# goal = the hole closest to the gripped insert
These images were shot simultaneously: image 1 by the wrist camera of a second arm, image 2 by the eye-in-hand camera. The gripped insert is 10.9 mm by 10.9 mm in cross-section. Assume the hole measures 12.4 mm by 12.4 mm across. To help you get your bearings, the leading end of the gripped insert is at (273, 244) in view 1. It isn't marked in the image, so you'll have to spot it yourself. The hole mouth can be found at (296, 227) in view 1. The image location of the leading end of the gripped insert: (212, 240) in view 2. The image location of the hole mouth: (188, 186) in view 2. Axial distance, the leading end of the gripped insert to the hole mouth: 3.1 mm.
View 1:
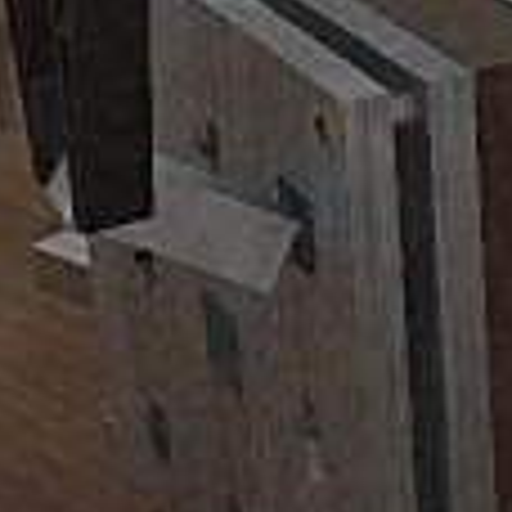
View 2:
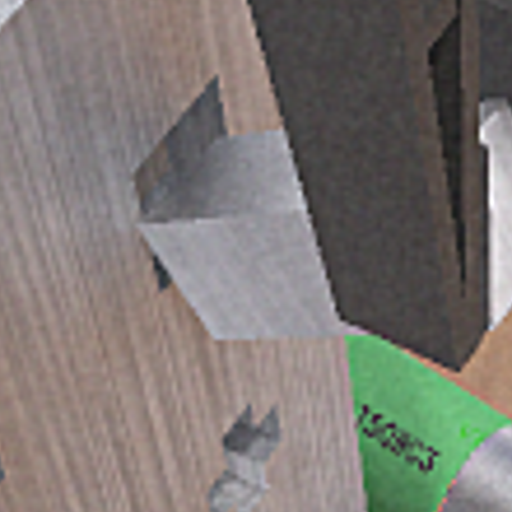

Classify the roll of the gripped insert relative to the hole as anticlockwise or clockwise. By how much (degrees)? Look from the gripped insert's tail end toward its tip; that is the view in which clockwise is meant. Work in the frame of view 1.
0.0 degrees
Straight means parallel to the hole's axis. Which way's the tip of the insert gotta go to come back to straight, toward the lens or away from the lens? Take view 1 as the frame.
Toward
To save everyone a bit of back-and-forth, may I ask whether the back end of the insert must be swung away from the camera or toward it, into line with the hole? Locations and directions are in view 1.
Away
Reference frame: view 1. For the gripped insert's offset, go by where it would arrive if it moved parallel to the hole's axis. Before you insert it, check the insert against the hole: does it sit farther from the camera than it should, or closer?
Farther
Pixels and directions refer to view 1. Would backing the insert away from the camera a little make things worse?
Yes
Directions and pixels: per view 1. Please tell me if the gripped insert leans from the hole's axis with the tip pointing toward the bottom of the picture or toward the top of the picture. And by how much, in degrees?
29.1 degrees down
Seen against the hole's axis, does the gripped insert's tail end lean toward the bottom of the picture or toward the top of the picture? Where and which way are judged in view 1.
Up
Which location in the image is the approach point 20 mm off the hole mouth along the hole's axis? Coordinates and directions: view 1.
(168, 260)
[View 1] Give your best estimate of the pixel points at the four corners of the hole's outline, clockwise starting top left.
(275, 173), (312, 203), (318, 284), (281, 251)
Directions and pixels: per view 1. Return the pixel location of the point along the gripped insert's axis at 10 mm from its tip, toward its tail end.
(214, 223)
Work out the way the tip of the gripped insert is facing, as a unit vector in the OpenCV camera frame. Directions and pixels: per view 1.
[0.85, 0.38, 0.37]
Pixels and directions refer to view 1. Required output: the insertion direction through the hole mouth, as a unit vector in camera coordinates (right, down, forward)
[0.92, -0.16, 0.36]
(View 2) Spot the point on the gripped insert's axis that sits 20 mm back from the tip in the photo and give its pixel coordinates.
(373, 227)
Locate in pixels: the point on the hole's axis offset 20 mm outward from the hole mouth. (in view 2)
(398, 278)
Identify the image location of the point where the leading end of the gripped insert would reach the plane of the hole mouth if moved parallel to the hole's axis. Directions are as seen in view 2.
(181, 226)
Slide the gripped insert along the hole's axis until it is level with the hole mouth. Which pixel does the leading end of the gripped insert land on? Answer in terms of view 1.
(292, 239)
